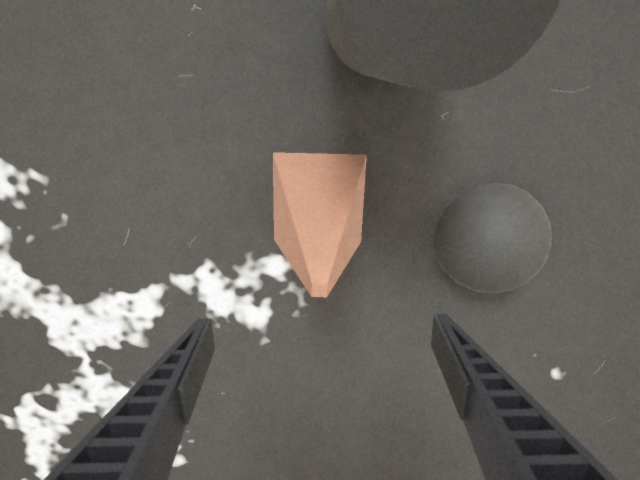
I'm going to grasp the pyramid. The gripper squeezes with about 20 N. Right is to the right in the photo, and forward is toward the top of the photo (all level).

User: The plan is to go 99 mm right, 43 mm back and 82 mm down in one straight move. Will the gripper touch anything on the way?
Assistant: No.
